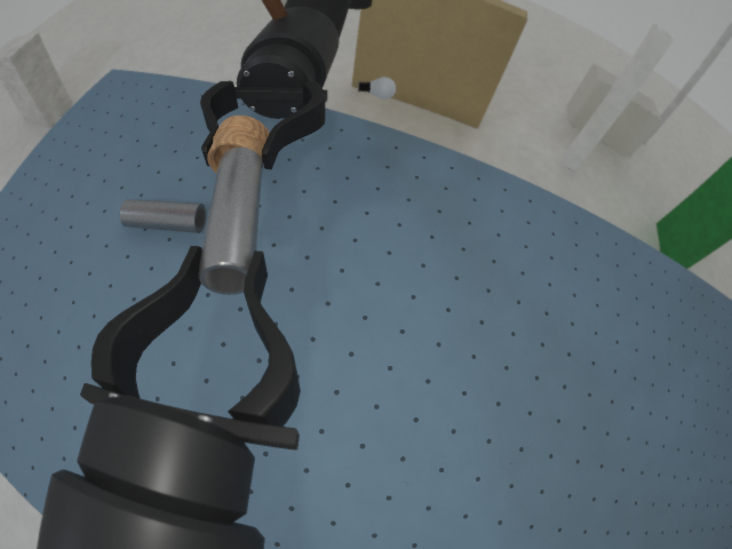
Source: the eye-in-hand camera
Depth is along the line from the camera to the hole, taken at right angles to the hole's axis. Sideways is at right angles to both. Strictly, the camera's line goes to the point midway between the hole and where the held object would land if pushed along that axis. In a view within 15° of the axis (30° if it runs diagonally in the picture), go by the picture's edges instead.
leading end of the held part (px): [241, 165]
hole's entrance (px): [233, 163]
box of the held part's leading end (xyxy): [219, 147, 262, 181]
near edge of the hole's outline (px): [239, 148]
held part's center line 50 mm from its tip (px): [231, 229]
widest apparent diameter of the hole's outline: 43 px
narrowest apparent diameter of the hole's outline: 30 px
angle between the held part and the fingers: 13 degrees
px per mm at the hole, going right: 1.6
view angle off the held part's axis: 39 degrees
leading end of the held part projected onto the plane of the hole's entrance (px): [242, 161]
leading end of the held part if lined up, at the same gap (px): [231, 166]
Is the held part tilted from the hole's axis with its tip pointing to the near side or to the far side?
far side
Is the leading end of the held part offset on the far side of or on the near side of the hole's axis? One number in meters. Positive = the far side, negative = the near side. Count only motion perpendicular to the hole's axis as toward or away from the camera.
-0.0042
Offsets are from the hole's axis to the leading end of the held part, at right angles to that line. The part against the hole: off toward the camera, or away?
toward the camera
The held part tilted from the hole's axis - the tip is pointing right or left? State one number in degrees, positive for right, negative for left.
-8
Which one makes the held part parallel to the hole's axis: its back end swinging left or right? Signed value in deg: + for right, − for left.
-8
